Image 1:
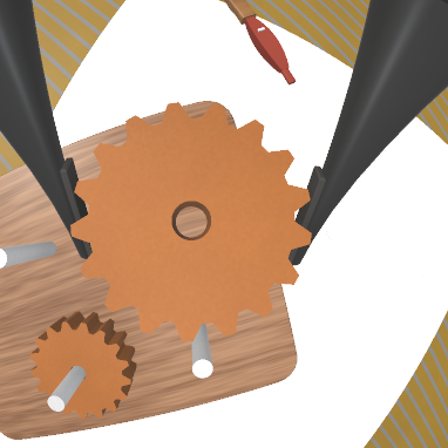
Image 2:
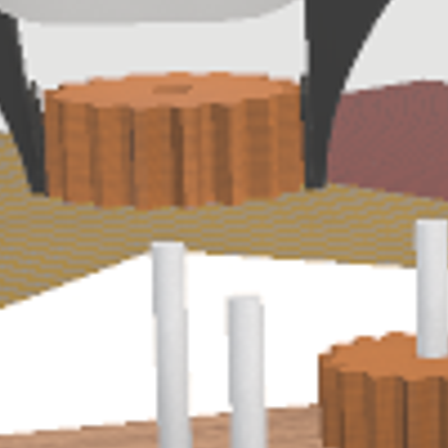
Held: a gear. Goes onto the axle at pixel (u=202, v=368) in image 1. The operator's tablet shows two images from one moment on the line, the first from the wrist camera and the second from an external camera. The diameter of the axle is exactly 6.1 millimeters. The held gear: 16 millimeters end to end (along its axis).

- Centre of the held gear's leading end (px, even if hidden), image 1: [191, 221]
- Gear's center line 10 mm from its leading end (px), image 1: [191, 221]
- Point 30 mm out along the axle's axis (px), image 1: [207, 426]
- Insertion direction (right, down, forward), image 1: [-0.02, -0.19, 0.98]
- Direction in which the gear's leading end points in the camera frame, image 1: [-0.01, -0.19, 0.98]
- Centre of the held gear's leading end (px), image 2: [175, 187]
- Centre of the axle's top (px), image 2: [167, 244]
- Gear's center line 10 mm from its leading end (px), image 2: [173, 125]
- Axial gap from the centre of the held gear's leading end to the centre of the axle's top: 17.3 mm
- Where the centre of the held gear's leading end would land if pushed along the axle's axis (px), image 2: [179, 291]
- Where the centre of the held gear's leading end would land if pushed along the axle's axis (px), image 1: [191, 223]
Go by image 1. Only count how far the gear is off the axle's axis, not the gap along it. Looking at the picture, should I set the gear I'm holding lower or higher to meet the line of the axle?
lower
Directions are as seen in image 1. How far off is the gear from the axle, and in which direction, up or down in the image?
42.1 mm up
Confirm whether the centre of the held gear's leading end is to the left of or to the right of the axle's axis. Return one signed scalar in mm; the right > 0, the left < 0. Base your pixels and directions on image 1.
-3.2
